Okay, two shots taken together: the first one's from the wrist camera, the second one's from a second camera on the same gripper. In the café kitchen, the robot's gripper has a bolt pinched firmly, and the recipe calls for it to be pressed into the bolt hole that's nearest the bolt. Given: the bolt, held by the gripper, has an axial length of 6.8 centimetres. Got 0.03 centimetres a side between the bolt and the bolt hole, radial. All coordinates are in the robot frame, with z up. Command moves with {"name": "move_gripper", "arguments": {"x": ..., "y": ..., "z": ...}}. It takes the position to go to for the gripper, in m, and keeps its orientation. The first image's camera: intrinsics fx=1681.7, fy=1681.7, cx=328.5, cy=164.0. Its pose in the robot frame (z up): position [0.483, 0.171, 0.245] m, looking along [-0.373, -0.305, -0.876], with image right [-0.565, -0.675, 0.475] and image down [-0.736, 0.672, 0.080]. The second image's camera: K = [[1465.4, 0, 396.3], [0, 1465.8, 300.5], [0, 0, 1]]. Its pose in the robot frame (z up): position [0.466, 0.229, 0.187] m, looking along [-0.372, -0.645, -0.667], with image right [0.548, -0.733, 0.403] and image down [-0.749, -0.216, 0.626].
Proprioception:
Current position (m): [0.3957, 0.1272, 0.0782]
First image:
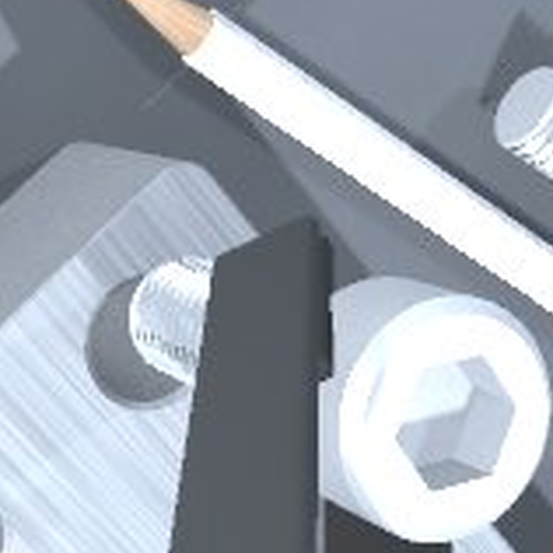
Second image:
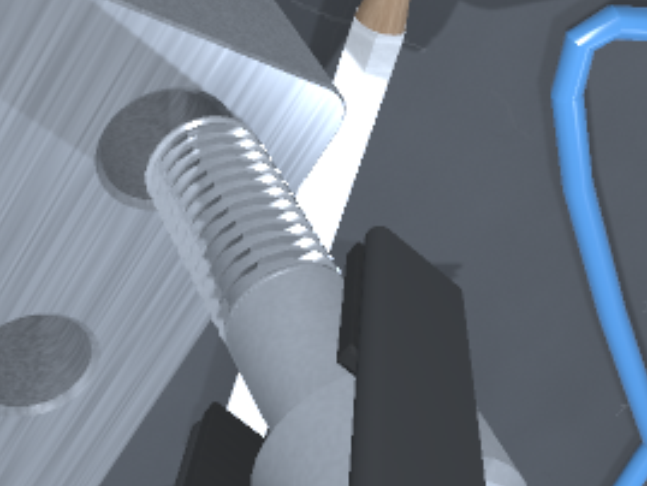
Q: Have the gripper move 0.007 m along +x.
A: {"name": "move_gripper", "arguments": {"x": 0.4027, "y": 0.1272, "z": 0.0782}}

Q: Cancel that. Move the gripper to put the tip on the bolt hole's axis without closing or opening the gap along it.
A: {"name": "move_gripper", "arguments": {"x": 0.3959, "y": 0.1328, "z": 0.0782}}
